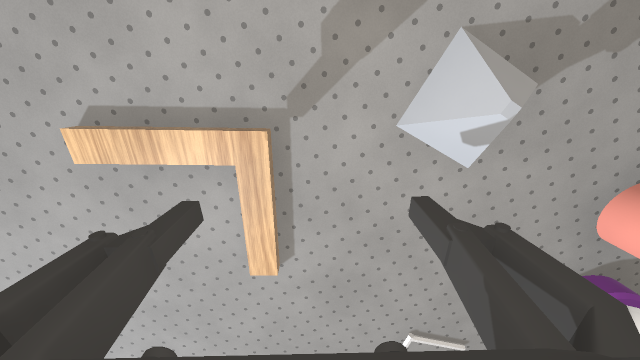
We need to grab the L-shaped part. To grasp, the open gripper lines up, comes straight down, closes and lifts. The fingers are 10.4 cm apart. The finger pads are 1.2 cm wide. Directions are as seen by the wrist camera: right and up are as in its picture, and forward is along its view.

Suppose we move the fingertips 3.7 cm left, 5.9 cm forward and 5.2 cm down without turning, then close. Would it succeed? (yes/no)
yes

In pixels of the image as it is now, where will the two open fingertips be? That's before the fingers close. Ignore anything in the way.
(193, 268) and (329, 266)

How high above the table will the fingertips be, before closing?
0.6 cm
